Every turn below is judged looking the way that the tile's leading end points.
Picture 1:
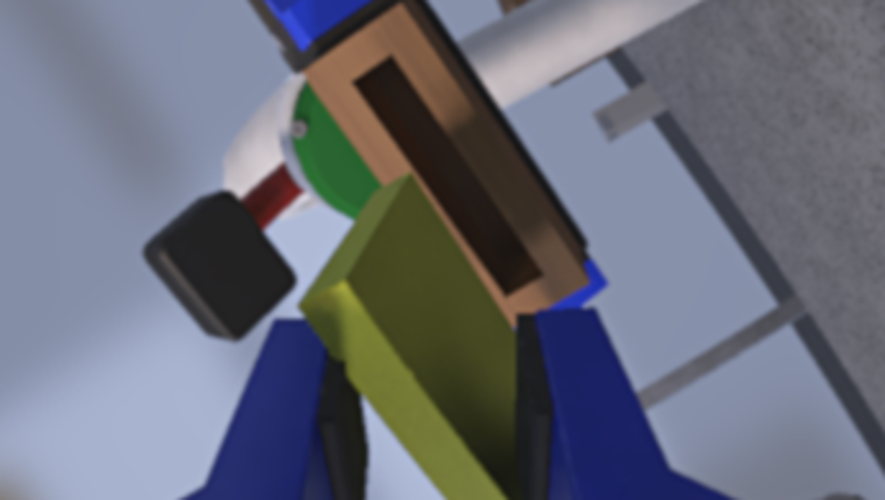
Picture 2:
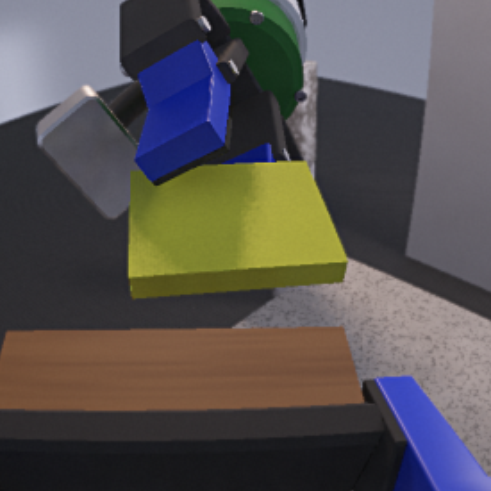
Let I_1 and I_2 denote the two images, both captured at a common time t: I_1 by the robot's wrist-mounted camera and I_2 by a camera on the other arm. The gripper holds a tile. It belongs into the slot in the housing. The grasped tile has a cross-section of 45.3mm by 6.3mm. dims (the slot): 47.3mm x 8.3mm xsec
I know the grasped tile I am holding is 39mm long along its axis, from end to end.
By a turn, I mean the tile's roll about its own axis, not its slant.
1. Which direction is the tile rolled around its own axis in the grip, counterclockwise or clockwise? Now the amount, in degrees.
counterclockwise, 30°
